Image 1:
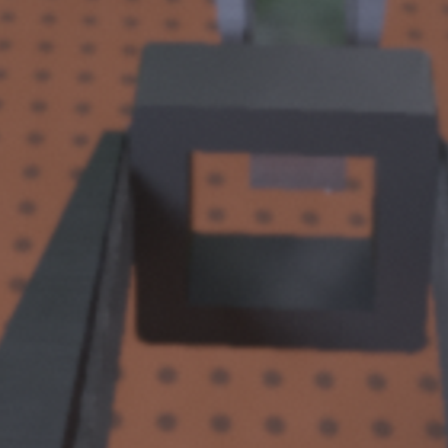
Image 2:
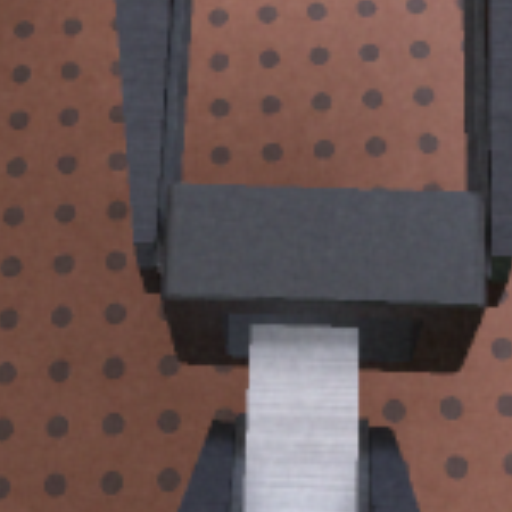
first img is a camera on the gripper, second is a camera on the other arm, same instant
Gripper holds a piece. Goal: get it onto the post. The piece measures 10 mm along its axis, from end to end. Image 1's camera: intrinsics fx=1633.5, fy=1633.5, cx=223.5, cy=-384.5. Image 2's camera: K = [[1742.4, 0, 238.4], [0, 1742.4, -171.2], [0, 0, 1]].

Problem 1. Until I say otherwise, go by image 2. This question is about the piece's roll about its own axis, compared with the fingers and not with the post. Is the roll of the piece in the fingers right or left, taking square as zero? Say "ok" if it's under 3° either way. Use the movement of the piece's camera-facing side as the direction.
ok
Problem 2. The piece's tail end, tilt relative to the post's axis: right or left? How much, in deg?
0°
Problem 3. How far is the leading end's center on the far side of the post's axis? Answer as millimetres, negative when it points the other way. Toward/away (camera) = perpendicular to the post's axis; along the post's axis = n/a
1
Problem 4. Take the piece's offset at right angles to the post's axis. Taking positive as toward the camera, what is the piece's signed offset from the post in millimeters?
-1 mm
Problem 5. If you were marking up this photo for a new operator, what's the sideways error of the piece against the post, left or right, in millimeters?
Right, 1 mm
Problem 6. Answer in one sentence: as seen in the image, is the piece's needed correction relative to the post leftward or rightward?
Its needed correction is leftward.
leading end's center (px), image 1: (283, 161)
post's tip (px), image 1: (298, 150)
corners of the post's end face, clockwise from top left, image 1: (250, 108), (348, 111), (345, 191), (249, 188)
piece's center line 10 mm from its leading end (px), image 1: (282, 232)
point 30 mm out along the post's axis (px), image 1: (297, 388)
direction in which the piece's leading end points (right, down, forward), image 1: [0.04, -0.35, 0.93]
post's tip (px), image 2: (304, 337)
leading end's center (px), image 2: (320, 338)
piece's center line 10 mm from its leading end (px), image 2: (322, 232)
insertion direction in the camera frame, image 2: [-0.04, 0.88, -0.47]
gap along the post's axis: 0 mm
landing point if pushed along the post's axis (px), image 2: (320, 341)
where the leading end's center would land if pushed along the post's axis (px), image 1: (283, 160)
